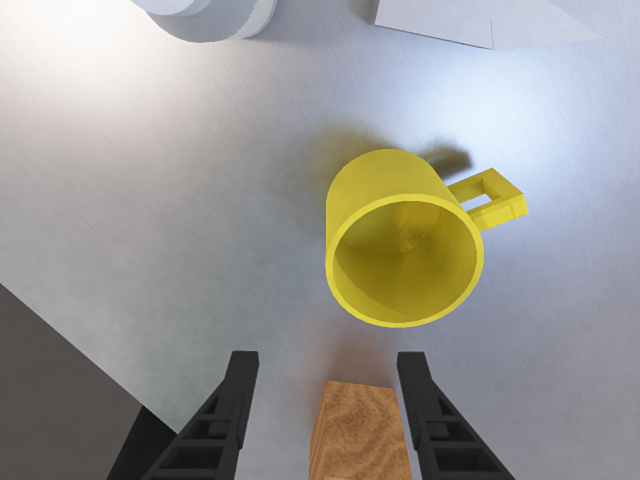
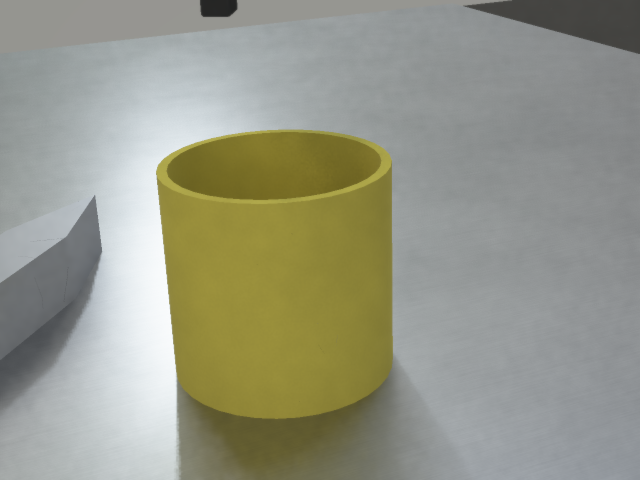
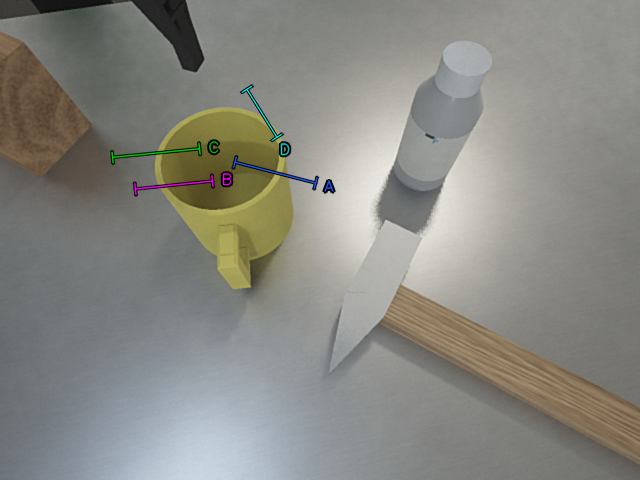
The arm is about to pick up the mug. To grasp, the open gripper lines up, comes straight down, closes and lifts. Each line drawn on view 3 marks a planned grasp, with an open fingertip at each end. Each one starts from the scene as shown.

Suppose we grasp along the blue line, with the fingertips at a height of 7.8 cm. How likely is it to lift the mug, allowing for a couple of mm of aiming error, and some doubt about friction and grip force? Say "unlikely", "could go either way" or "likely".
unlikely

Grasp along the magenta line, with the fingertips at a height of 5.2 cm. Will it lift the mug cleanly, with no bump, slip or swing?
Yes
